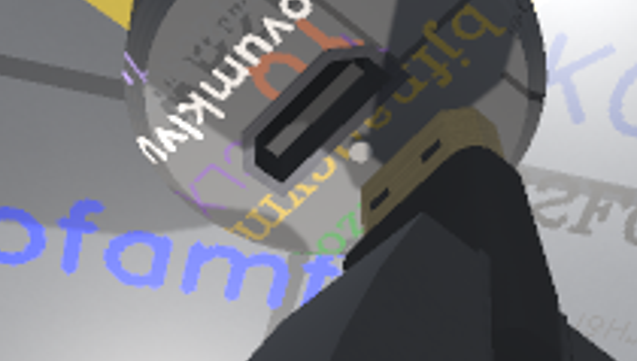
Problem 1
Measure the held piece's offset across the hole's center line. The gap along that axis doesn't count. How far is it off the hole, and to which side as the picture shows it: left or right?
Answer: 8.5 mm to the right
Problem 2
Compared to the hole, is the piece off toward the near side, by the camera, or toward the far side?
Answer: Toward the far side, 4.3 mm.
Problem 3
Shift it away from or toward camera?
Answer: Toward
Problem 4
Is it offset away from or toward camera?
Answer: Away
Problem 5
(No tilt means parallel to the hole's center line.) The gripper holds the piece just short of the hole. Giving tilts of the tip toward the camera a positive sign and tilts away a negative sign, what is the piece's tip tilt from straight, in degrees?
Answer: -2.9°
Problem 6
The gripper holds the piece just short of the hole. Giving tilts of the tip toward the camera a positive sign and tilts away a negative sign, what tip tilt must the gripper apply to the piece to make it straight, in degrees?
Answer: +2.9°
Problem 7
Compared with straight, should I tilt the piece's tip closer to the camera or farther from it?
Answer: Closer to the camera.
